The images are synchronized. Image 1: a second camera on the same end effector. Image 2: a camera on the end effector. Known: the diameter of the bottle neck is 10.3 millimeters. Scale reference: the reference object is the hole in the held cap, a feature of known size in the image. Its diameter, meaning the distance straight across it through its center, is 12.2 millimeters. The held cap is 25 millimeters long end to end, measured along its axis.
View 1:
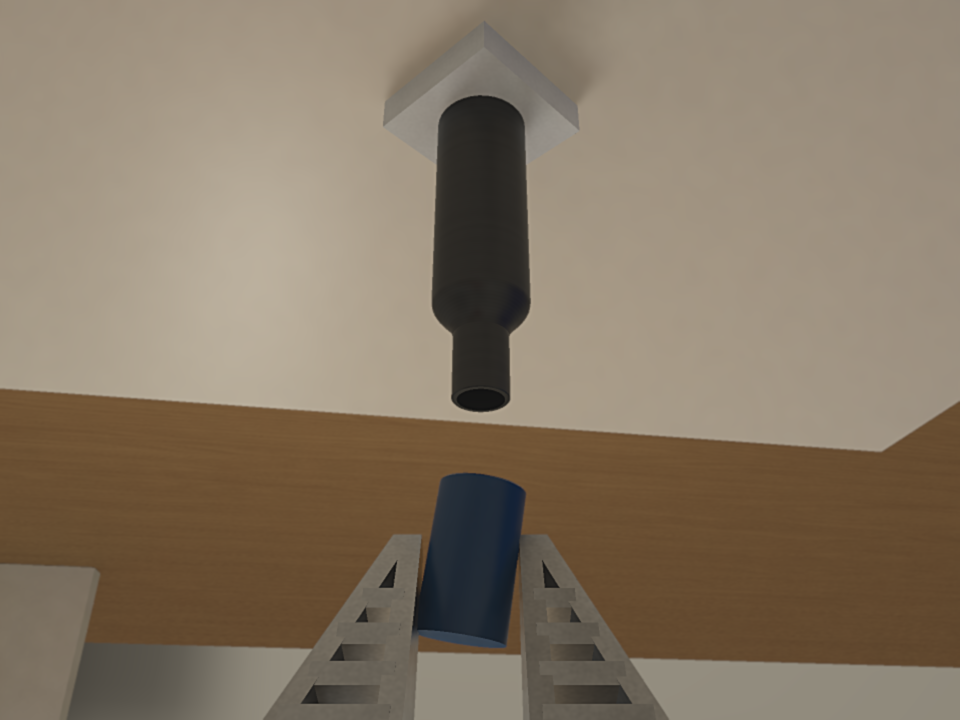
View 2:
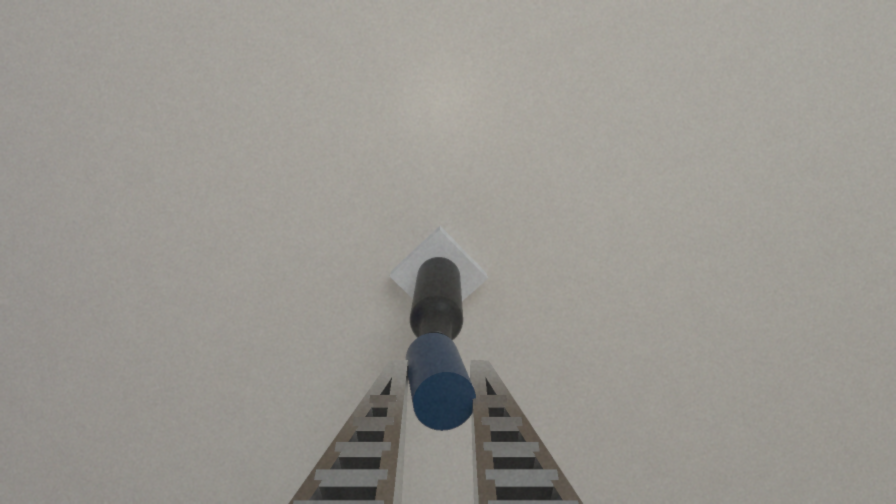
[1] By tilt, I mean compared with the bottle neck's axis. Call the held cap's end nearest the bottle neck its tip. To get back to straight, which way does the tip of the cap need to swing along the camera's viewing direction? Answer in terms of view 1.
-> Away from the camera
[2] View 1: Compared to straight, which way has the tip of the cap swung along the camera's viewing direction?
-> Toward the camera
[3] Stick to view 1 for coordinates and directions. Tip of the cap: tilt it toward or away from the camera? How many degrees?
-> Away, 4°
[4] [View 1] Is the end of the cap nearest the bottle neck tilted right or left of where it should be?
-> right
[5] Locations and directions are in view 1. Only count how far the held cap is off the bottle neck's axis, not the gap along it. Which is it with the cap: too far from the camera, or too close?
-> Too far from the camera, 3.9 mm.
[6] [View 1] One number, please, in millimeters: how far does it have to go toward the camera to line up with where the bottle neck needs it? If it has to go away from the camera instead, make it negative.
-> +3.9 mm
